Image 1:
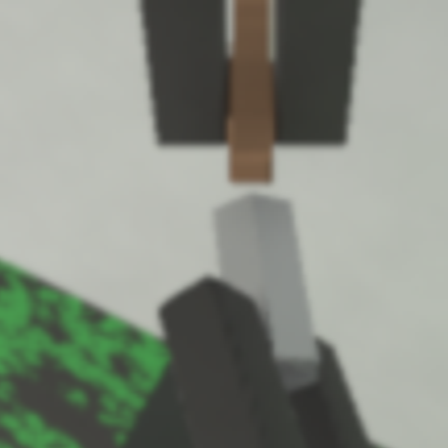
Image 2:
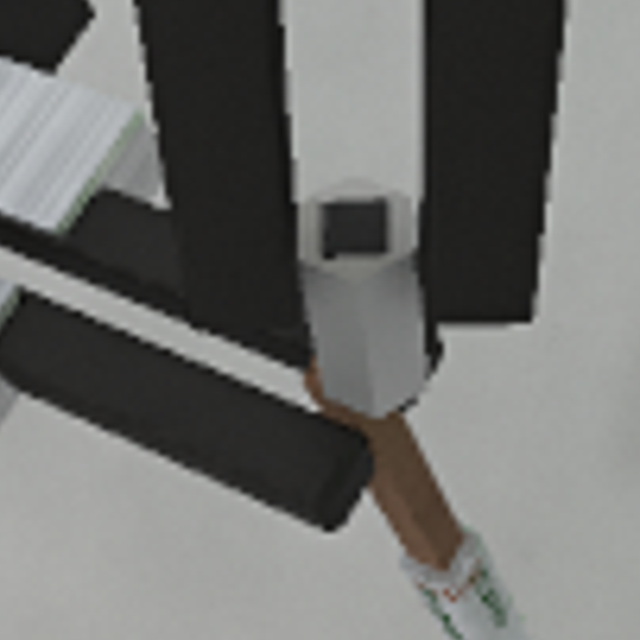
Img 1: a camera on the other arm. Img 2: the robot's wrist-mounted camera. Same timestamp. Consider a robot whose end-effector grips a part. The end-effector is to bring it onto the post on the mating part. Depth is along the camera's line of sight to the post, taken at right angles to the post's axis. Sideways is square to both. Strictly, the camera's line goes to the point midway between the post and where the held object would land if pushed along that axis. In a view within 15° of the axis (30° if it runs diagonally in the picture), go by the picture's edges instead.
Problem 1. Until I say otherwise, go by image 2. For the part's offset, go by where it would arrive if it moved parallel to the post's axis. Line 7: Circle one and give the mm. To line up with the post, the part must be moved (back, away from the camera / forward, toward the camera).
Back, away from the camera, 5.0 mm
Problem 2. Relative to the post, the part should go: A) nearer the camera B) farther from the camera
B
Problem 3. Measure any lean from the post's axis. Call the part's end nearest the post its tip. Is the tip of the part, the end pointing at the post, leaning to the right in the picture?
No
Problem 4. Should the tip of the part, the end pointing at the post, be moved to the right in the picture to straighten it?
Yes
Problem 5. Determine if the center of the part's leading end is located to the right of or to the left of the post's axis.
Right
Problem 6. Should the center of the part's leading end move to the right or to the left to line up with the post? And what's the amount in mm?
3.7 mm left
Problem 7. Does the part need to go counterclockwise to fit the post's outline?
No
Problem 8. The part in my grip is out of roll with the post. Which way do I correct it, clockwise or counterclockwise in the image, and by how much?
Clockwise, by 32°.
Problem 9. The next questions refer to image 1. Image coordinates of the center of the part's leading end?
(252, 216)
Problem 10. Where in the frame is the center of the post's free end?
(251, 173)
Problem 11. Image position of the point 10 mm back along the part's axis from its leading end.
(260, 276)
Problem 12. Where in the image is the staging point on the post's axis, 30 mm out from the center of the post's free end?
(250, 355)
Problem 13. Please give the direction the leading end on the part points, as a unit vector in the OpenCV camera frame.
[-0.12, -0.84, 0.54]
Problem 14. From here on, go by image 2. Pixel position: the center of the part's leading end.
(375, 370)
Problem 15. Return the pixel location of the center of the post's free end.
(334, 363)
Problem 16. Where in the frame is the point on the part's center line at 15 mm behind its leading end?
(363, 289)
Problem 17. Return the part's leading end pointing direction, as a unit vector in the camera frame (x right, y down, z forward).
[0.07, 0.48, 0.87]
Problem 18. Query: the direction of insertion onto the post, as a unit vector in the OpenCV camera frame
[0.25, 0.43, 0.87]
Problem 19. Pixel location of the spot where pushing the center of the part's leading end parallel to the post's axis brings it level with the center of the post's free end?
(381, 380)
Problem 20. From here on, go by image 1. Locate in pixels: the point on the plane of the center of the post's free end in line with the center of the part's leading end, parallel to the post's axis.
(252, 203)
